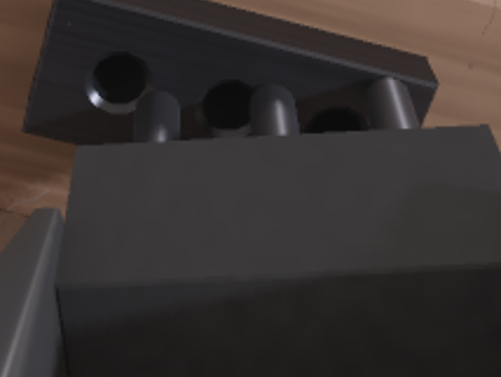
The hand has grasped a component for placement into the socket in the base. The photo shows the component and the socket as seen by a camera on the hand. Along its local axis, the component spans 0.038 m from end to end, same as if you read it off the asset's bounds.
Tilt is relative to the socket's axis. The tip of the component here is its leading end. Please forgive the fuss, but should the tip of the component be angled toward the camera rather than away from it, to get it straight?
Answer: No
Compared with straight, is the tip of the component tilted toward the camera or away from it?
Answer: The tip is tilted 2° toward the camera.
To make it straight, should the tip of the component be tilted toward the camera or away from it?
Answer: The tip should be tilted 2° away from the camera.
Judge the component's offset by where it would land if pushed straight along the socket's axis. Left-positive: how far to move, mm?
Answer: 4.5 mm
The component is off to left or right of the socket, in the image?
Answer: Right
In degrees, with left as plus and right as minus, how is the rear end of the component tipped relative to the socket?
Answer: +2°
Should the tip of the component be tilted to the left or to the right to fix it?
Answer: The tip should be tilted to the left.
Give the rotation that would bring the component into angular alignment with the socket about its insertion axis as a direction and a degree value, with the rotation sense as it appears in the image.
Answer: clockwise 19 deg
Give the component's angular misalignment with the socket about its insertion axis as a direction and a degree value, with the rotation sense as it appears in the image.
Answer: anticlockwise 19 deg
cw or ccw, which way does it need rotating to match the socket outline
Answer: cw
